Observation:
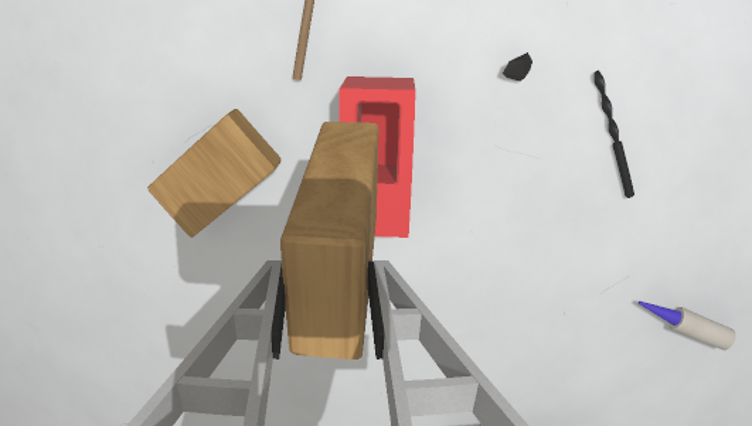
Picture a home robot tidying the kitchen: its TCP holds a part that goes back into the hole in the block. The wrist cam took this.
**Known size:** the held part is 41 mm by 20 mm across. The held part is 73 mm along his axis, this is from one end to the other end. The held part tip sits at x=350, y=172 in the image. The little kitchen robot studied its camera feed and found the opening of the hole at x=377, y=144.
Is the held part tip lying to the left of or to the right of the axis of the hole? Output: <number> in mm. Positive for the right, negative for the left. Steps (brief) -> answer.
Leading end at x=350, y=172, hole at x=377, y=144
Gap along the axis ≈ 69.4 mm
Pushed straight in, it lands at x=363, y=127
Its miss has a component of 17.3 px to the left
Scale that way ≈ 2.03 px/mm
Offset = 17.3 / 2.03 = 8.5 mm
=> -8.5
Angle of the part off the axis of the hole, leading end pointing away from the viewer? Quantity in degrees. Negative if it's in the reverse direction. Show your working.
If it were straight, the part would be seen about 20° from end-on
It's seen about 28° from end-on
Its tail end leans 28 - 20 = 8° away from the viewer, so its leading end points toward the viewer
=> -8
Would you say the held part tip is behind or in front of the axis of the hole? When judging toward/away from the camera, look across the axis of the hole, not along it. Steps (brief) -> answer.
Leading end at x=350, y=172, hole at x=377, y=144
Gap along the axis ≈ 69.4 mm
Pushed straight in, it lands at x=363, y=127
Its miss has a component of 14.1 px toward the viewer
Scale that way ≈ 1.96 px/mm
Offset = 14.1 / 1.96 = 7.2 mm
=> In front
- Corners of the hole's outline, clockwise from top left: x=357, y=102, x=399, y=103, x=396, y=184, x=355, y=183
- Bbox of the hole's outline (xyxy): [355, 102, 399, 184]
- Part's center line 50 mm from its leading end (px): x=334, y=253
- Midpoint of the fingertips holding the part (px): x=327, y=273
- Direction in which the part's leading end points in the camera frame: [0.13, -0.32, 0.94]
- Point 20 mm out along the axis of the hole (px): x=375, y=156
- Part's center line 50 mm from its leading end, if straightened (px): x=333, y=230
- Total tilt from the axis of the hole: 9°
